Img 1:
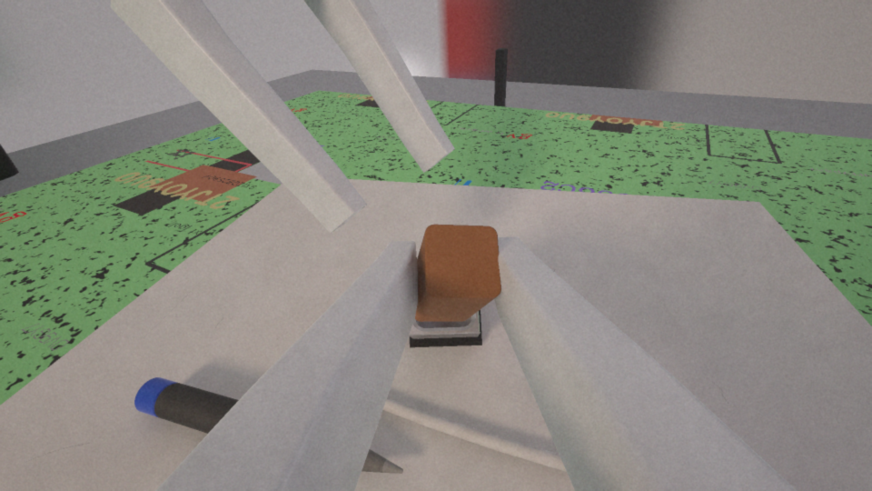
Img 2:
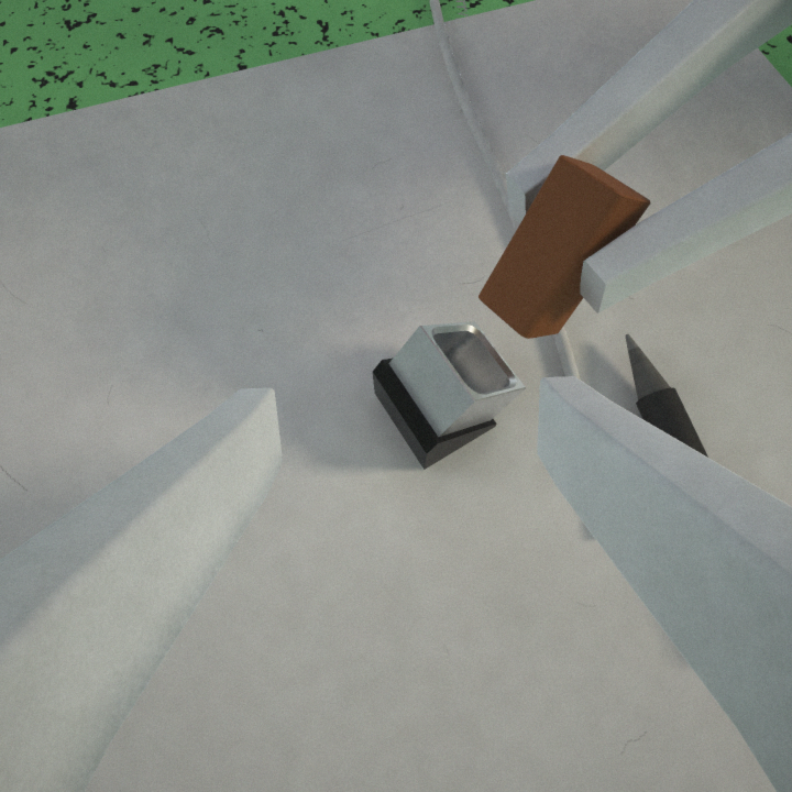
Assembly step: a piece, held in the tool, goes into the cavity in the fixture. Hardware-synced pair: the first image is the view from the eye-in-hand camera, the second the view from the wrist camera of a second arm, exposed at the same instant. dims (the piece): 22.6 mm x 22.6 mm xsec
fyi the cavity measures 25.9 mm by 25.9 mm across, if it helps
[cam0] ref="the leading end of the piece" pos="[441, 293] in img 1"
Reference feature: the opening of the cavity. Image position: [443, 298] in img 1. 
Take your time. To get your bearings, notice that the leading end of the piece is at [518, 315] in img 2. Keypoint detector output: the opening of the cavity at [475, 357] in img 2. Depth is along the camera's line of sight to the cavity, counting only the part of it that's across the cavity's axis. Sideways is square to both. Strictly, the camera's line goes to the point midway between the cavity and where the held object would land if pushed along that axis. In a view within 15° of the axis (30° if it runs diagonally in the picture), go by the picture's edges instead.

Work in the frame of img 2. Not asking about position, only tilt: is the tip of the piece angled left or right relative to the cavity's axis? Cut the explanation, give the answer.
right

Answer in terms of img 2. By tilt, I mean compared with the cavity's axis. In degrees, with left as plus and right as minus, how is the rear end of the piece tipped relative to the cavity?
+11°

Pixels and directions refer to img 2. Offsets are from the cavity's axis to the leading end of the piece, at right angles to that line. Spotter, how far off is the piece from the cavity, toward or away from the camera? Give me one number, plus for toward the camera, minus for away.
-1.5 mm

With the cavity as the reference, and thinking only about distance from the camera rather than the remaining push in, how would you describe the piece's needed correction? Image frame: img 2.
Closer to the camera

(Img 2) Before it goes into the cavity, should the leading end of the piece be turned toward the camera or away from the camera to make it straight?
away

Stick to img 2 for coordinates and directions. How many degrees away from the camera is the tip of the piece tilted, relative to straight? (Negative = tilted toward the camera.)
-2°
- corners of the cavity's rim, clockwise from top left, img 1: [414, 272], [470, 270], [472, 326], [415, 328]
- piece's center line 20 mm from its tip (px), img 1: [448, 281]
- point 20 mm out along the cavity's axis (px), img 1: [441, 290]
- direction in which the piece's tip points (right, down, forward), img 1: [-0.15, 0.32, 0.93]
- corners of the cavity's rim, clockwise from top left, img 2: [431, 331], [475, 327], [517, 382], [475, 392]
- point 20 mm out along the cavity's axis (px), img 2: [513, 317]
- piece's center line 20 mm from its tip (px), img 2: [553, 261]
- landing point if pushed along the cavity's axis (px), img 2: [478, 357]
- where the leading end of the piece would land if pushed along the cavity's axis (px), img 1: [442, 302]

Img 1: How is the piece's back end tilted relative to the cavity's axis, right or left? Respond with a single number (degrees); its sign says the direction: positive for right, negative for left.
11

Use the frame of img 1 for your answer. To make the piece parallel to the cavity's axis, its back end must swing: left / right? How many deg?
left, 11°
